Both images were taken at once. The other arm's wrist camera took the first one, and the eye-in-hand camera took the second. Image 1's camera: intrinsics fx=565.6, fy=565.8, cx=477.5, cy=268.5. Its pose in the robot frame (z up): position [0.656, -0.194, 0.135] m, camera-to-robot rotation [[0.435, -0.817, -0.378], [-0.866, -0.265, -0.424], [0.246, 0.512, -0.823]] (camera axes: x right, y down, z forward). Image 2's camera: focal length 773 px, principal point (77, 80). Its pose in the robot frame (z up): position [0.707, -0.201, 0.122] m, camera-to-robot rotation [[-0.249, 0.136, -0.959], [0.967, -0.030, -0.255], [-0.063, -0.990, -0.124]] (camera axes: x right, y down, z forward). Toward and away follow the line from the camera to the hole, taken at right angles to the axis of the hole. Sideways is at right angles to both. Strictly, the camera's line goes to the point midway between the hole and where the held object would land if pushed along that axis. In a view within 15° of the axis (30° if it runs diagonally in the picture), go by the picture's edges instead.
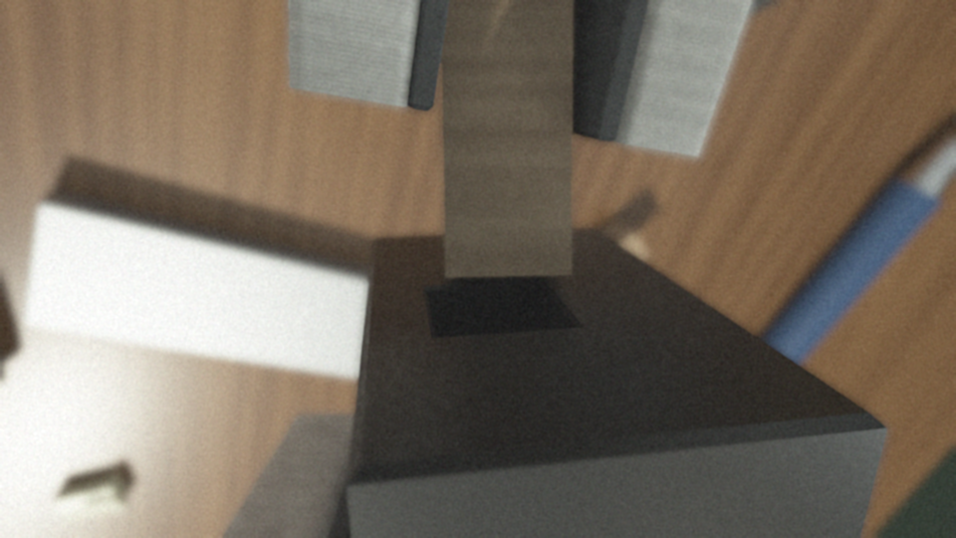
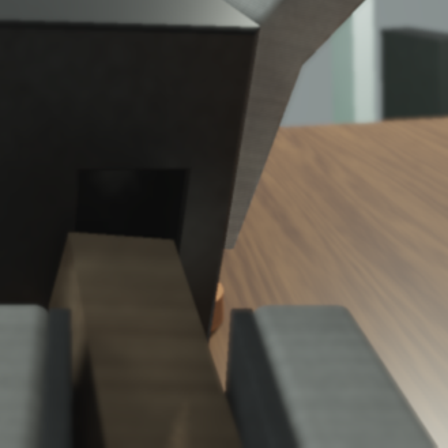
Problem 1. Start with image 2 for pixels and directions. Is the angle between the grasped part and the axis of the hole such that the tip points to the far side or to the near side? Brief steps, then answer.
If it were straight, the grasped part would be seen about 36° from end-on
It's seen about 47° from end-on
Its back end leans 47 - 36 = 11° to the far side, so its tip points to the near side
Answer: Near side

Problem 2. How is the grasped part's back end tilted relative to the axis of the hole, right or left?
Left

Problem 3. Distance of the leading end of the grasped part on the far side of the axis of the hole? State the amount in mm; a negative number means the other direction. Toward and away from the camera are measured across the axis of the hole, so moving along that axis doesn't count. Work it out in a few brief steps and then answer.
Image 2: tip at (109, 275), hole at (129, 220)
Image 1: tip at (503, 269), hole at (495, 304)
Let g be the gap along the axis, d the offset away from image 2's camera, and s the offset to the right in image 2
s ≈ -3.7 mm
In image 2 it looks 3.9 mm out along the axis: 0.55 g + 0.83 d + 0.04 s = 3.9
In image 1 it looks 3.1 mm out along the axis: 0.93 g + 0.3 d - 0.21 s = 3.1
Solving: g = 1.2 mm, d = 4.1 mm
Answer: 4.1

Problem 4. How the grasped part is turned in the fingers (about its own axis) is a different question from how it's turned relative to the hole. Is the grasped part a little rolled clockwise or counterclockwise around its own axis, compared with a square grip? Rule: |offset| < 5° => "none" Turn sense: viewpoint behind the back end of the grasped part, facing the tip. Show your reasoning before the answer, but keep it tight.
Across its tip, its midline runs from (58, 272) to (159, 278)
Square in the fingers, that would run from (57, 281) to (161, 270)
So it's rolled about 13° clockwise
Answer: Clockwise

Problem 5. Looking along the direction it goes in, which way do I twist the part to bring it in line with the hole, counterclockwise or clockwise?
Twist it 6° counterclockwise.

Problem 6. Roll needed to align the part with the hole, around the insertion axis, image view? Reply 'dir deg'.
ccw 6
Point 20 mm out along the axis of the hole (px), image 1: (495, 29)
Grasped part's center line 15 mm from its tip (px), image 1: (501, 92)
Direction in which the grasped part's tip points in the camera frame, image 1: [0.01, 0.99, 0.11]
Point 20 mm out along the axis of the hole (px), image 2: (195, 365)
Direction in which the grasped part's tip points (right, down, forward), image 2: [-0.13, -0.52, 0.84]
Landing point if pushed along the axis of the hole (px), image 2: (106, 268)
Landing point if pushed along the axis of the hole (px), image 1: (503, 281)
